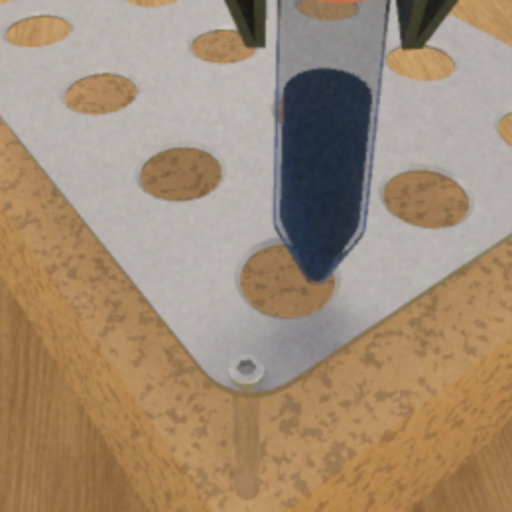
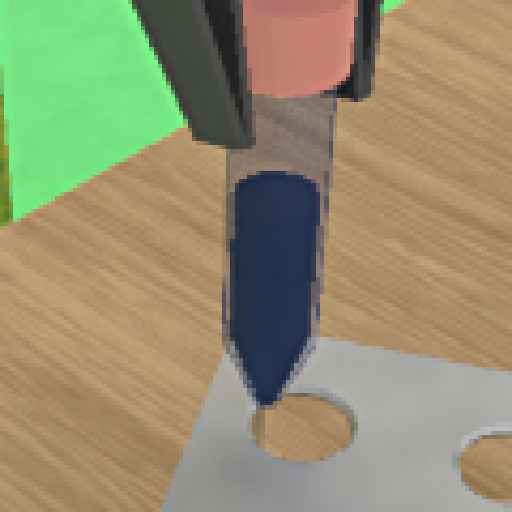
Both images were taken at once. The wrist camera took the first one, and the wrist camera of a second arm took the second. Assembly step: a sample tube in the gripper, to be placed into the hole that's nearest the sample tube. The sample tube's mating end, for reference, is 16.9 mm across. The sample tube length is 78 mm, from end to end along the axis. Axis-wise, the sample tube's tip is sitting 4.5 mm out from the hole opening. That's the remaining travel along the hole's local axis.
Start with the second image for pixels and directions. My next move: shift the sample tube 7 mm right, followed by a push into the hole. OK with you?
Yes. It's already straight, so go ahead.

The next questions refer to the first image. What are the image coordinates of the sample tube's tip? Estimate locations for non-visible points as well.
[315, 276]

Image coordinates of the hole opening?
[287, 275]

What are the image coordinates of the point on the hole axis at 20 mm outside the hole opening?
[290, 199]

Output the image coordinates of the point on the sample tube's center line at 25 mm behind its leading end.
[322, 178]

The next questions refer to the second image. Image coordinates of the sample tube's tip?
[266, 402]

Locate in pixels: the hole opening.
[300, 422]

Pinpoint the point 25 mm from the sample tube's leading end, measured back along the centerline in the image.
[271, 289]

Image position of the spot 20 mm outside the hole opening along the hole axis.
[309, 337]

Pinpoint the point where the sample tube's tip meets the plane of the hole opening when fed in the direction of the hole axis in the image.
[264, 421]

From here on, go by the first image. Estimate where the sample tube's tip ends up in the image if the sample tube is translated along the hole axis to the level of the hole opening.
[314, 293]

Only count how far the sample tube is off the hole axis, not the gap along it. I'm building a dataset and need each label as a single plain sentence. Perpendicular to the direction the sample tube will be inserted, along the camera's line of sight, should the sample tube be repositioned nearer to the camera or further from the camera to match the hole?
It should be repositioned further from the camera.

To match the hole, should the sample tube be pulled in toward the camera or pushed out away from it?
Pushed out

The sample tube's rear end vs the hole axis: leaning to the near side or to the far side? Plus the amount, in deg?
1.5° to the near side

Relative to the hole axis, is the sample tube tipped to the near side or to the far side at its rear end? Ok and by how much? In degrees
1.5° to the near side
